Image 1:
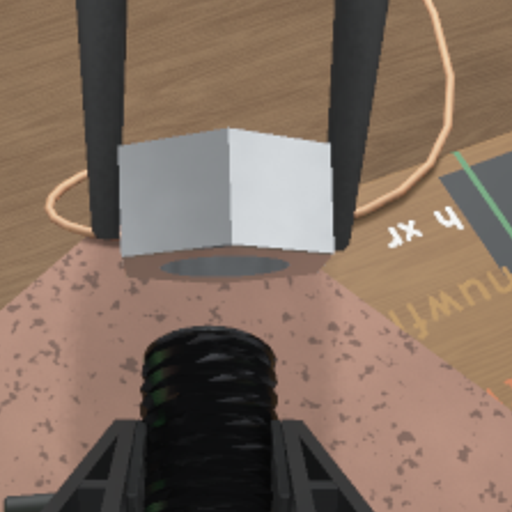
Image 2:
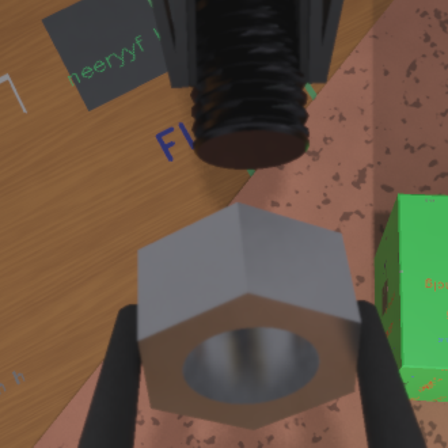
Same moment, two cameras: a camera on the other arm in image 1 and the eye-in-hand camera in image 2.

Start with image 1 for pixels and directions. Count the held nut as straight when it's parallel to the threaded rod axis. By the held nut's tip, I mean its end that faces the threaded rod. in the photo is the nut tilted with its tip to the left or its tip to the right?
right
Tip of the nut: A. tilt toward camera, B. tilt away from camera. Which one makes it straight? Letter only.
A
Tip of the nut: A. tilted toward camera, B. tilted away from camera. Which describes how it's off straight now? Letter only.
B
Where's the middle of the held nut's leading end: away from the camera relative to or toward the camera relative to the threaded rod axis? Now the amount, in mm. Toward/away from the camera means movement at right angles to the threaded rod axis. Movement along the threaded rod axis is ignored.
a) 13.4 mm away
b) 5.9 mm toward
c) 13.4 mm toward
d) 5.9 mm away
d
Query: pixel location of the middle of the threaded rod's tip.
(209, 357)
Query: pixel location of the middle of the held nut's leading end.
(225, 267)
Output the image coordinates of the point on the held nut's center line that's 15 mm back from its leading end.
(222, 173)
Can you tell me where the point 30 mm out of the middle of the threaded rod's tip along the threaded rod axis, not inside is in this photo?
(210, 191)
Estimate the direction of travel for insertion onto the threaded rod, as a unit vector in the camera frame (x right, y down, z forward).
[0.01, 0.89, -0.45]
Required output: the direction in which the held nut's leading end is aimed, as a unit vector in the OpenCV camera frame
[0.03, 1.00, -0.04]
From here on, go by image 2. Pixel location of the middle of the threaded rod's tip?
(251, 151)
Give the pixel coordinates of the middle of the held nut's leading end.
(241, 276)
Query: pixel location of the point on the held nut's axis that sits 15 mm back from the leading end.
(249, 356)
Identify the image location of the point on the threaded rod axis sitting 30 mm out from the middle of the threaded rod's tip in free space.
(261, 334)
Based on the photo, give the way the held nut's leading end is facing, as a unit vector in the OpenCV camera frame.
[-0.05, -0.67, 0.74]
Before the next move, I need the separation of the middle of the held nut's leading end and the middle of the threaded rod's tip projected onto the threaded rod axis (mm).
19.7 mm
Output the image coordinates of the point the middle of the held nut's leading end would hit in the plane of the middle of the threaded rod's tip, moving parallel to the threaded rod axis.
(236, 163)
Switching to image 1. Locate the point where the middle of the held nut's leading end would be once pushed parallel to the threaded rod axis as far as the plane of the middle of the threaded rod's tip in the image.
(225, 376)
